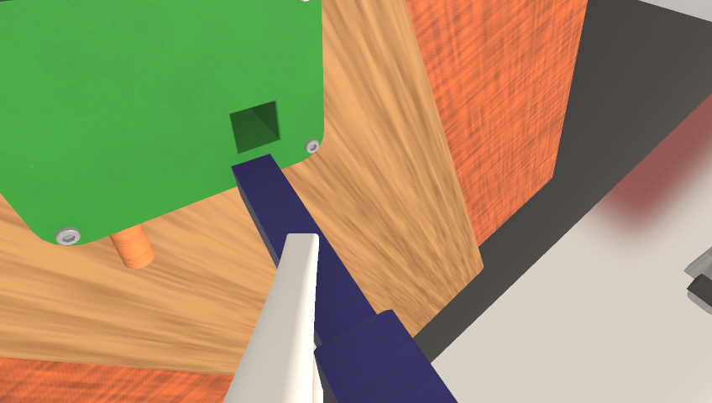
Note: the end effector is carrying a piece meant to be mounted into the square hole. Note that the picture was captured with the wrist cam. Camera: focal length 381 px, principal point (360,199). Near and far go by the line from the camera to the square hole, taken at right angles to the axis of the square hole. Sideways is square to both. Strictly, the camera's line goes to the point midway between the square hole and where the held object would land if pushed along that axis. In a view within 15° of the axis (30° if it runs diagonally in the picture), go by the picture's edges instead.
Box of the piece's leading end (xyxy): [230, 153, 276, 195]
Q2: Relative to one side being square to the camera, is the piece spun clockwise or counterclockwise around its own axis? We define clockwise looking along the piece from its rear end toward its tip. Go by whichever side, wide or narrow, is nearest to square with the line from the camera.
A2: Clockwise
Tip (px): (254,174)
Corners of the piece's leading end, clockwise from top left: (230,165), (269,153), (276,182), (240,195)
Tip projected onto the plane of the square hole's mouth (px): (251,170)
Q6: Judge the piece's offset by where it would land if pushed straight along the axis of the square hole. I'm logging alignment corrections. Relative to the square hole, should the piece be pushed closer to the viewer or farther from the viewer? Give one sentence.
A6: It should be pushed closer to the viewer.
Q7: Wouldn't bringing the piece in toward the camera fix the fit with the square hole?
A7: Yes
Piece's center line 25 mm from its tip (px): (283,224)
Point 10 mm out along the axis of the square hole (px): (272,145)
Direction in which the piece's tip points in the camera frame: [-0.49, -0.59, 0.63]
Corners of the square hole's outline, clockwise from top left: (230,114), (275,101), (280,140), (238,154)
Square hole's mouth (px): (256,128)
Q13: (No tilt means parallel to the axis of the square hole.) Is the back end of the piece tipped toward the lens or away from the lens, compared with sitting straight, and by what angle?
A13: Toward the lens, 5°
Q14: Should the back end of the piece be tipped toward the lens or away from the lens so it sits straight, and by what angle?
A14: Away from the lens, 5°
